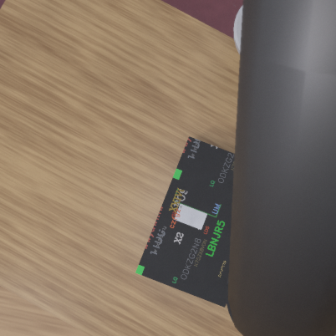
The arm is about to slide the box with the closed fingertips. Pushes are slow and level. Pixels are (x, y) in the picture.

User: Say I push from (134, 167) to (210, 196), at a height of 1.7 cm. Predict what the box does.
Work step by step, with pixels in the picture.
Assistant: In the picture, it goes mostly right.
The center of mass is at (207, 220).
The push's line passes above the center of mass.
Pushing right, above the center of mass, turns it clockwise.
Answer: It slides, and turns clockwise by about 20° (seen from above).
